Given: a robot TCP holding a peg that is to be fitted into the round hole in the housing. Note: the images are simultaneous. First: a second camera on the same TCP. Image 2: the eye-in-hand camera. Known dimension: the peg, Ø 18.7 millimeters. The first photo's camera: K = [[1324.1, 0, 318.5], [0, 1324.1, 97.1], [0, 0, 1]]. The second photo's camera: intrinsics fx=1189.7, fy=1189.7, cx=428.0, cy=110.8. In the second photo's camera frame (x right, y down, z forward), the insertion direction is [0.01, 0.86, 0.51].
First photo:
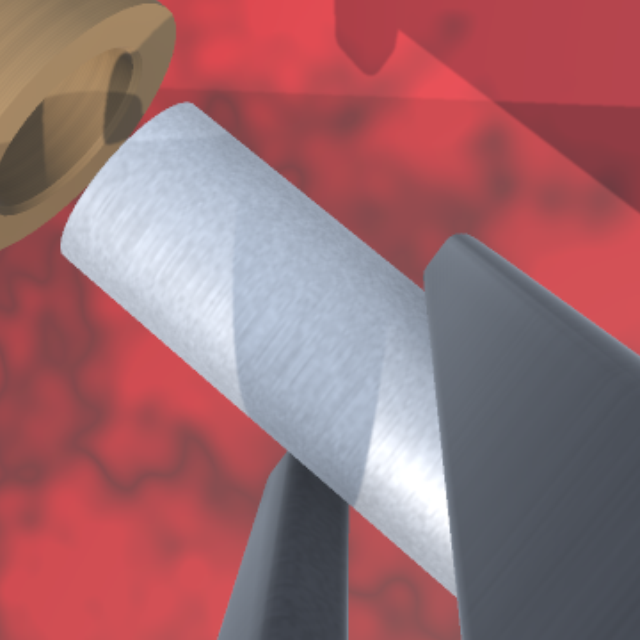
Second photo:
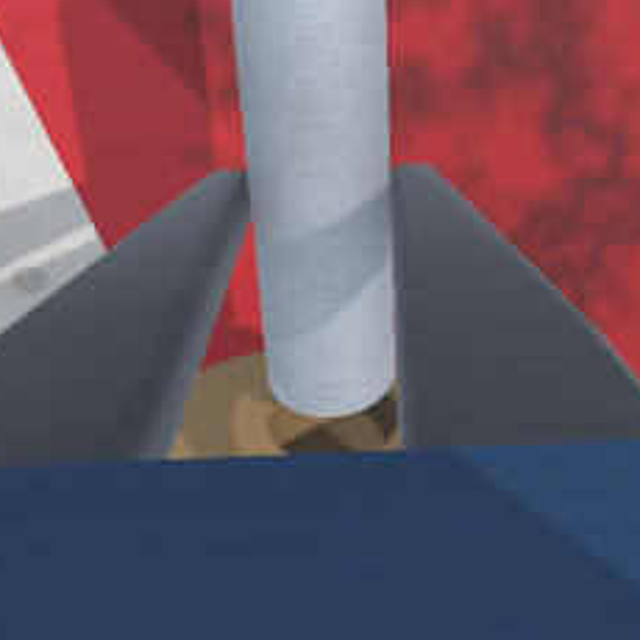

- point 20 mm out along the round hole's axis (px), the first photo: (226, 264)
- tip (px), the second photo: (331, 370)
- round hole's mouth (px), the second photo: (333, 413)
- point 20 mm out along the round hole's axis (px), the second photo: (326, 310)
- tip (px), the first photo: (131, 180)
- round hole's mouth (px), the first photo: (69, 131)
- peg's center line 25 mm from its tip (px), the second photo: (323, 233)
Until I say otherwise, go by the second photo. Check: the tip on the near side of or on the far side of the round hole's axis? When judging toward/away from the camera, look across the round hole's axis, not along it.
far side
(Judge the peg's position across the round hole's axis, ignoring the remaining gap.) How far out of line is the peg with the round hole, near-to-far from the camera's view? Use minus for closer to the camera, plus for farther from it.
+1.0 mm
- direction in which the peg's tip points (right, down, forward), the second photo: [0.01, 0.86, 0.51]
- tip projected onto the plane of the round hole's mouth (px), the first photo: (73, 132)
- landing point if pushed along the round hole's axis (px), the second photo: (334, 408)
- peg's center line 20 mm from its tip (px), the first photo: (292, 316)
